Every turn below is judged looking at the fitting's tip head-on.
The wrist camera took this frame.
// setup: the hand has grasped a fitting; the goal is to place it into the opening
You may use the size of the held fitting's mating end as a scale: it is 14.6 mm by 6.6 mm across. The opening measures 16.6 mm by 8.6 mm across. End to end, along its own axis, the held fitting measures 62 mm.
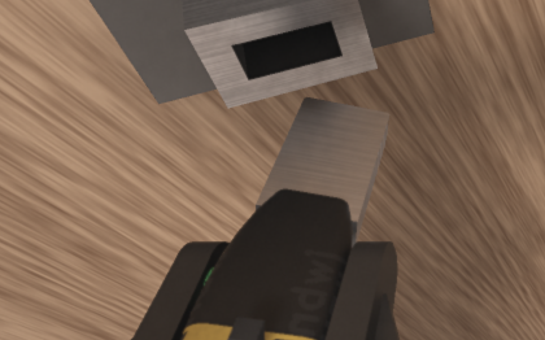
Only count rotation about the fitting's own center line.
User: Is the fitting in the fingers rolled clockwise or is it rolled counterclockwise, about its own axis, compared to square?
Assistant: counterclockwise
